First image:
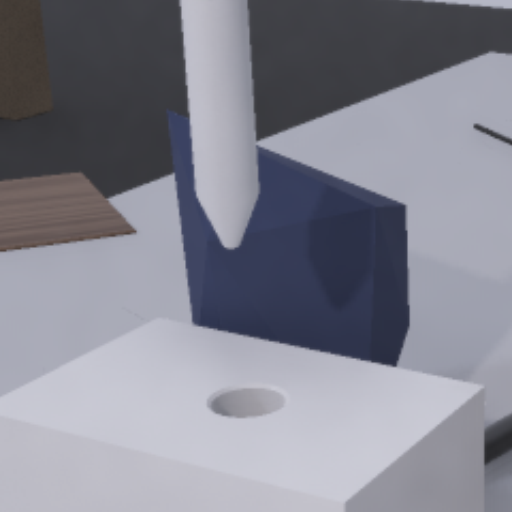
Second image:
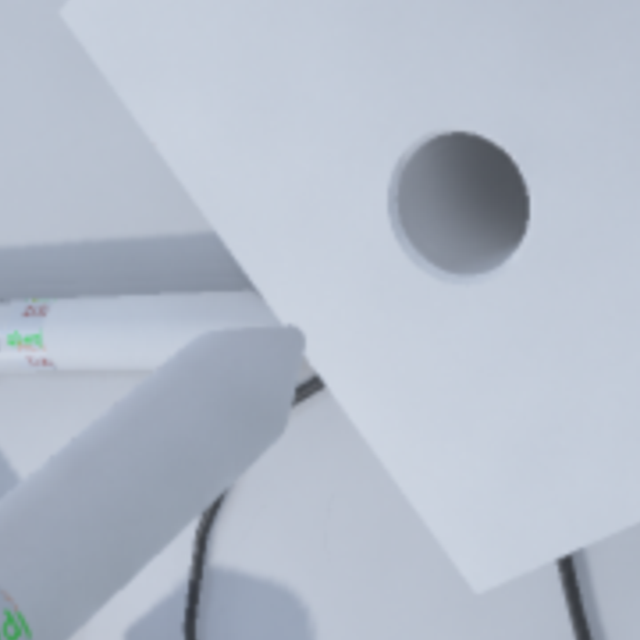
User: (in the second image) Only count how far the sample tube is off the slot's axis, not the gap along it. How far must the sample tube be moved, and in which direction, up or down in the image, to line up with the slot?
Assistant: 1.3 mm down

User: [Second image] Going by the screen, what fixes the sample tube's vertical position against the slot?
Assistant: Bring it lower

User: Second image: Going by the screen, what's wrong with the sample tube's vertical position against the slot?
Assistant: It's high
